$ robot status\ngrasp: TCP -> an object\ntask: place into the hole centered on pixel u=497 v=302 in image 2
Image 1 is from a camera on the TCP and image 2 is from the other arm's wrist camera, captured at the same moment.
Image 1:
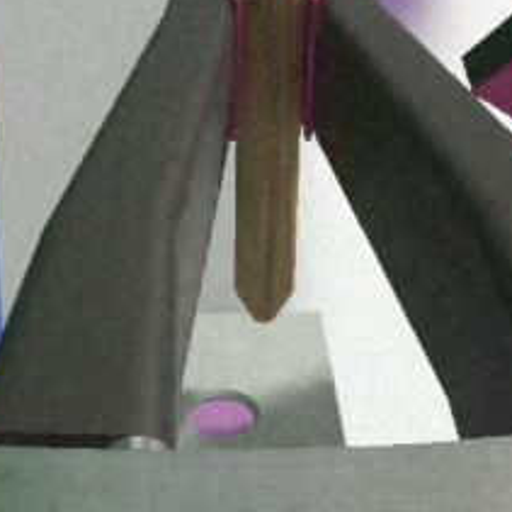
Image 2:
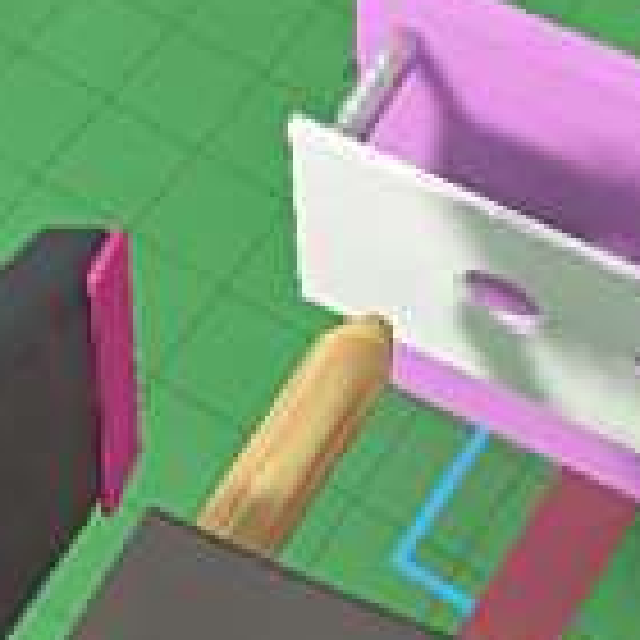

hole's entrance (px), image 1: (221, 412)
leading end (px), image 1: (263, 317)
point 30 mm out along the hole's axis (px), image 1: (224, 271)
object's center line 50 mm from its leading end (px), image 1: (269, 50)
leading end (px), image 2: (380, 321)
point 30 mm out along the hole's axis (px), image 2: (392, 492)
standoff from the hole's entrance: 13.1 mm
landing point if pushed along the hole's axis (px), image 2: (427, 241)
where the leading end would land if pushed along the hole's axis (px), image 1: (260, 374)
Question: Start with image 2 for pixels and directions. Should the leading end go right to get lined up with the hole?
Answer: yes
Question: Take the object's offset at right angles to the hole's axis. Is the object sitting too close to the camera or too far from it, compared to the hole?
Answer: Too close
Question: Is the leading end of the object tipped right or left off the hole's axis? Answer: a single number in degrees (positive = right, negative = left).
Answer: 3
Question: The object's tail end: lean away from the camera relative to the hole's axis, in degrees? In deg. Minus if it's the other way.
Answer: 1
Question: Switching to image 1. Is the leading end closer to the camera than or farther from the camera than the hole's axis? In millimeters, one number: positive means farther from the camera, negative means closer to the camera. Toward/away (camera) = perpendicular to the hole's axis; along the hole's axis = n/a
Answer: 11.2
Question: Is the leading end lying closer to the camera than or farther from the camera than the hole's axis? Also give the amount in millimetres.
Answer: farther, 11.2 mm
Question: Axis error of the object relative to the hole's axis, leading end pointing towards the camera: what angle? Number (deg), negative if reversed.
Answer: 3
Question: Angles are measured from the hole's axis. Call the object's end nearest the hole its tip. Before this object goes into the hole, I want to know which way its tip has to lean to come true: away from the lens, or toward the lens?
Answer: Away from the lens
